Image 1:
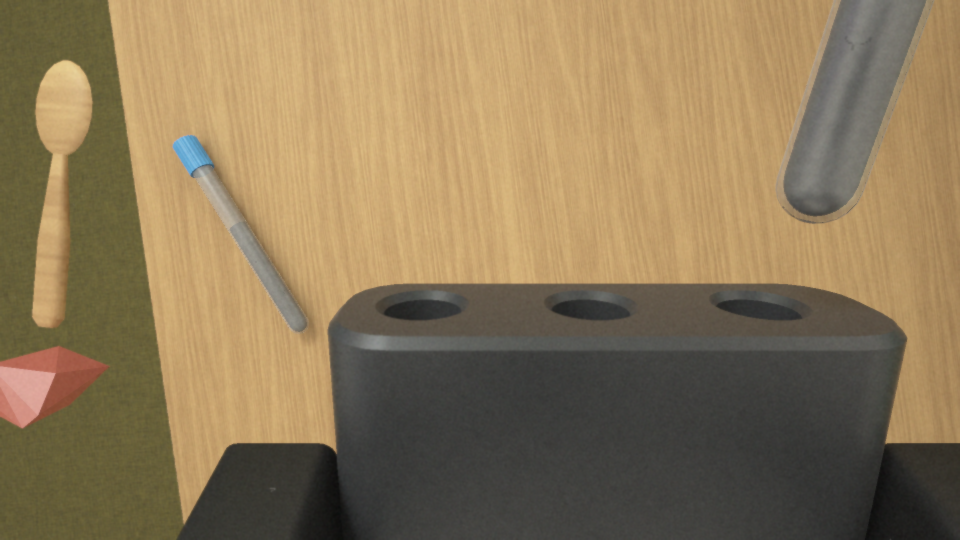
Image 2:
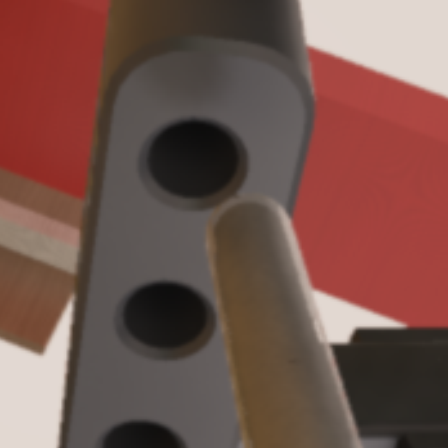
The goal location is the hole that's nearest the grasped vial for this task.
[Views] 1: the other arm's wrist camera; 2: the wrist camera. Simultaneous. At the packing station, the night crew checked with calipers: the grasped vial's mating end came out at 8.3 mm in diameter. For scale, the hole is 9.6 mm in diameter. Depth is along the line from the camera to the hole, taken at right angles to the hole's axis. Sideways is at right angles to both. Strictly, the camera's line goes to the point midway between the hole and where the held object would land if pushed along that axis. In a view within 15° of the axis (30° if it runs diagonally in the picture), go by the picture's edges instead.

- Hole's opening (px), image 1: (758, 304)
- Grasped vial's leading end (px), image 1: (806, 221)
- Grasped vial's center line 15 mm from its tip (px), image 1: (854, 80)
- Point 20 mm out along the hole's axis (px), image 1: (781, 138)
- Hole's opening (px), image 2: (193, 165)
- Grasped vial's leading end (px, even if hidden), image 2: (244, 218)
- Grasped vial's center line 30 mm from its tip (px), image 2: (284, 378)
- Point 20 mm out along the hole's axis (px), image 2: (194, 277)
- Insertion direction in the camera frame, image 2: [0.06, -0.59, 0.80]
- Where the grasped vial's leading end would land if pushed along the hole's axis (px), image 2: (240, 158)
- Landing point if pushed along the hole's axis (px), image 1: (791, 317)
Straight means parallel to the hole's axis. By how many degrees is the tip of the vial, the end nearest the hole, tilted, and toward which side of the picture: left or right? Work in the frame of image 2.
4.3° to the left
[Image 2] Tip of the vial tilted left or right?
Left
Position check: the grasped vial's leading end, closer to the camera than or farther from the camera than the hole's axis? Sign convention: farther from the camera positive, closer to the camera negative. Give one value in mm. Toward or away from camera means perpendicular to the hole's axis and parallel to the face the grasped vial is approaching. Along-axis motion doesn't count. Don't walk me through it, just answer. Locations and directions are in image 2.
-1
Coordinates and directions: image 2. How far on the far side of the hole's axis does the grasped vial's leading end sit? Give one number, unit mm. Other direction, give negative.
-1
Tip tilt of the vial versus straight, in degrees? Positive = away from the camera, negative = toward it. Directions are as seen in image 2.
+8.5°
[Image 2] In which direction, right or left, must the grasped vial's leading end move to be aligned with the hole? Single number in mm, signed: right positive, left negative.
-5
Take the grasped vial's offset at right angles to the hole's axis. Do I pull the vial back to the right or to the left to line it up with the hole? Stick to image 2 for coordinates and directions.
left
